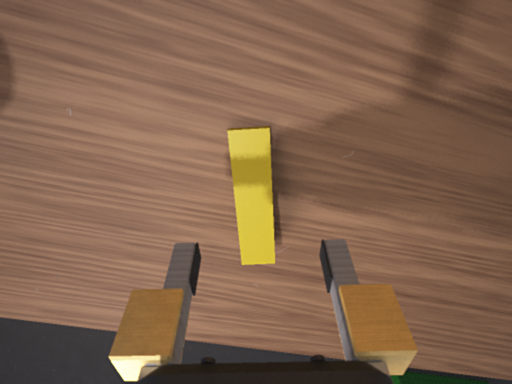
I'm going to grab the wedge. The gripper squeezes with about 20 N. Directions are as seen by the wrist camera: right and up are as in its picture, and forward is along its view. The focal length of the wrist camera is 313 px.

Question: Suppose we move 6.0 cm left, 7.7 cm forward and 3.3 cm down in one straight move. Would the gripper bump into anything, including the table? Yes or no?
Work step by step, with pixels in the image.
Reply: Path of the gripper's tip: (260, 248) to (177, 274)
Height above the table: 7.9 cm to 3.8 cm
Nothing is in the way.
Answer: No

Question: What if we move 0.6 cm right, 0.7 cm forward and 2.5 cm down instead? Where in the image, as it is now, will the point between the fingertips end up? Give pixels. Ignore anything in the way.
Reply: (271, 294)

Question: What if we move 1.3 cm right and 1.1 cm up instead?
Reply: (285, 227)

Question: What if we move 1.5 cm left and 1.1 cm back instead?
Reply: (227, 253)

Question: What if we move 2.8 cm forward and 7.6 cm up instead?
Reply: (259, 110)

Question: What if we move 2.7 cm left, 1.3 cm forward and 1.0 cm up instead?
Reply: (210, 226)

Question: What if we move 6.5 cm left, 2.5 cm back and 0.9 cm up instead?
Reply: (104, 237)

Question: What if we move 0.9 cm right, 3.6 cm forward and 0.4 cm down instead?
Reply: (273, 244)

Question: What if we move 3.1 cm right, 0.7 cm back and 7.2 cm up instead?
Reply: (325, 100)
